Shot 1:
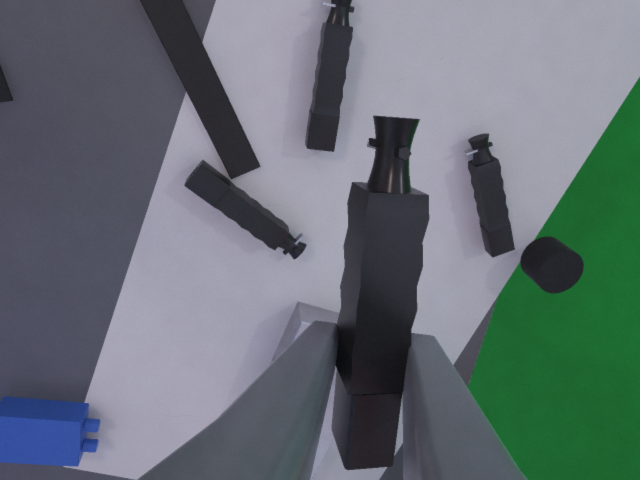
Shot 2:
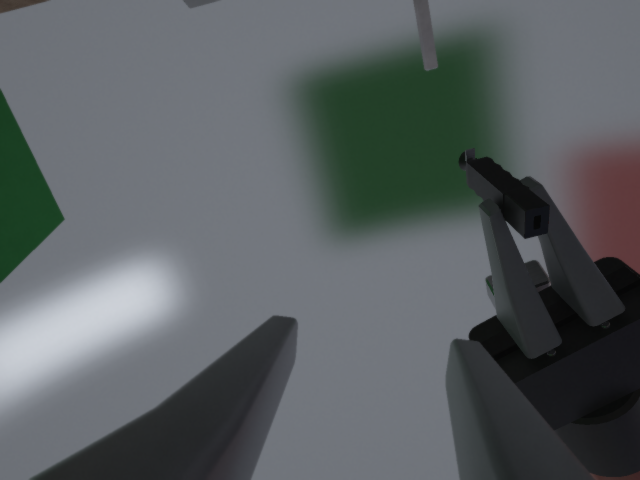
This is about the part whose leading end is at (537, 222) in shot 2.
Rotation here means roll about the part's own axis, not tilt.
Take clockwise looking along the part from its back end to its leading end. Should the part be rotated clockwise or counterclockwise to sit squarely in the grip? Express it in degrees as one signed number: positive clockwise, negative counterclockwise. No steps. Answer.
19.7
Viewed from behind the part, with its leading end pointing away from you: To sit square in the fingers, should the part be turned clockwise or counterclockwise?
clockwise
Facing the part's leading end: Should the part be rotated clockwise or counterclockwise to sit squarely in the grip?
counterclockwise
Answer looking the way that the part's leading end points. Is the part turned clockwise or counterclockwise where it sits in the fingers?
counterclockwise
